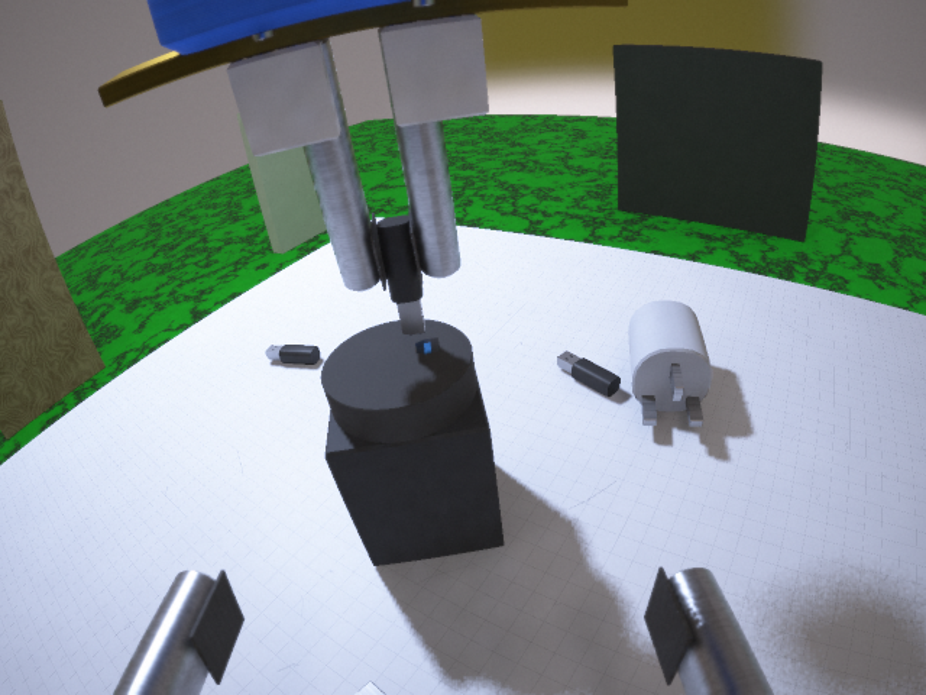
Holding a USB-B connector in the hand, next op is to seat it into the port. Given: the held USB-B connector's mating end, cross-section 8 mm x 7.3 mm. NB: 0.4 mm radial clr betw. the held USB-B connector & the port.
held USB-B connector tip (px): [414, 329]
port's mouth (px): [427, 346]
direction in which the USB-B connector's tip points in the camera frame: [0.13, 0.86, 0.49]
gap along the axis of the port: 7.0 mm
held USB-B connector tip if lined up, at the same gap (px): [423, 328]
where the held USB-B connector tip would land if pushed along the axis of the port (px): [417, 347]

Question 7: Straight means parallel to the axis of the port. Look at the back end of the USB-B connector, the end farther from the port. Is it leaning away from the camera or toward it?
Away

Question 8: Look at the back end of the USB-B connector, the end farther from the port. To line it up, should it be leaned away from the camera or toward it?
Toward it
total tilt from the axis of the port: 4 degrees
